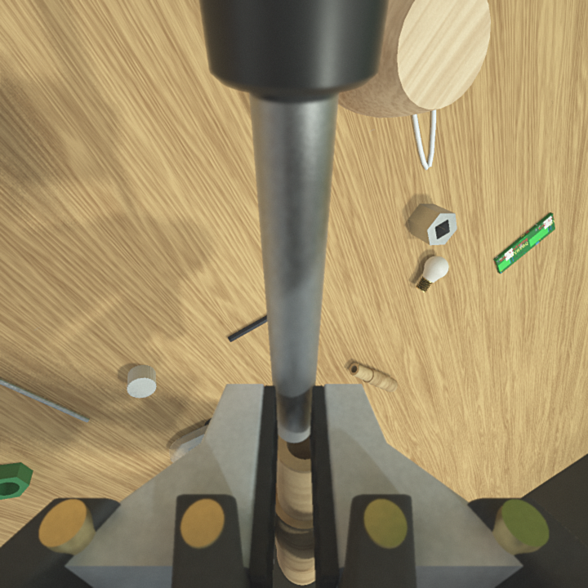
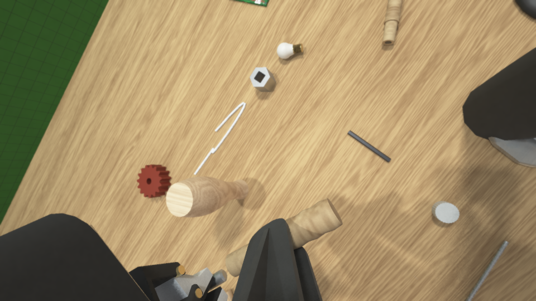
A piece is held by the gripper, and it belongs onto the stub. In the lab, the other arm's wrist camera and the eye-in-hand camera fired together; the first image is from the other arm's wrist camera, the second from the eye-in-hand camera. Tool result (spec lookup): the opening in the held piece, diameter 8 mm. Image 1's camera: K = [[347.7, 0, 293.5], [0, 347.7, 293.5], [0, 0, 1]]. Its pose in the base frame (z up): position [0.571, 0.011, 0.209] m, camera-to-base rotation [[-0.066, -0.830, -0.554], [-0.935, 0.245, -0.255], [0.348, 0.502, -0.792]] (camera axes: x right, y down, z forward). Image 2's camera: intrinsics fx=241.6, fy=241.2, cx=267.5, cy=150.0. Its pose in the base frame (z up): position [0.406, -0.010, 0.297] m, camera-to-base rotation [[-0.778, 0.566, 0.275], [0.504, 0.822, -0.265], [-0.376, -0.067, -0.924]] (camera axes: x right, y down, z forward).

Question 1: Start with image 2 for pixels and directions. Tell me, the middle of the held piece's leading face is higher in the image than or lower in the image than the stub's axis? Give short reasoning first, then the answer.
Leading end at (232, 265), stub at (224, 274)
Gap along the axis ≈ 7.2 mm
Pushed straight on, it lands at (222, 271)
Its miss has a component of 3.7 px up in the image
Scale that way ≈ 1.75 px/mm
Offset = 3.7 / 1.75 = 2.1 mm
Answer: higher
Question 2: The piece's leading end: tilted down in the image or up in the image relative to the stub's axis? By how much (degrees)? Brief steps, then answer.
Leading end at (232, 265)
50 mm back along its center line: (303, 227)
If it were straight, that would be at (302, 222)
The difference has a component of 4.5 px down in the image
At about 1.85 px/mm, that's 4.5 / 1.85 = 2.4 mm
Its rear end leans asin(2.4 / 50) = 3° that way, so its leading end points up in the image
Answer: 3 degrees up
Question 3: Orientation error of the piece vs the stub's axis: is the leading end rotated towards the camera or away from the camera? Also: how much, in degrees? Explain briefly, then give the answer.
If it were straight, the piece would be seen about 65° from end-on
It's seen about 58° from end-on
Its rear end leans 65 - 58 = 7° towards the camera, so its leading end points away from the camera
Answer: 7 degrees away
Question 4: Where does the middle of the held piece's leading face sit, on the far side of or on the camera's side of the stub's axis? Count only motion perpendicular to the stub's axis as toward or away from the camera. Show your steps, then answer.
Image 2: leading end at (232, 265), stub at (224, 274)
Image 1: leading end at (304, 441), stub at (294, 427)
Let g be the gap along the axis, d the offset away from image 2's camera, and s the offset downward in image 2
s ≈ -2.1 mm
In image 2 it looks 5.9 mm out along the axis: 0.89 g + 0.46 d = 5.9
In image 1 it looks 3.0 mm out along the axis: 0.43 g - 0.83 d + 0.37 s = 3.0
Solving: g = 7.1 mm, d = -0.9 mm
Answer: camera's side
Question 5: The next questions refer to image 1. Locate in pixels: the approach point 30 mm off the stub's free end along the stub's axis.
(294, 478)
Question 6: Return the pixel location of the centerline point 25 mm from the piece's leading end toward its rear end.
(303, 494)
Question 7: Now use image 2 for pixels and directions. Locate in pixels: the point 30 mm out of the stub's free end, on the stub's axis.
(266, 249)
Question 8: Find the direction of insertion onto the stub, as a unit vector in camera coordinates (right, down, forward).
[-0.83, 0.54, 0.10]
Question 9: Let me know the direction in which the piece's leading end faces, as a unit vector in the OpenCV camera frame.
[-0.82, 0.53, 0.23]
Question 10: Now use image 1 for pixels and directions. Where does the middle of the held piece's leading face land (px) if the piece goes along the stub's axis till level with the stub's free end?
(305, 426)
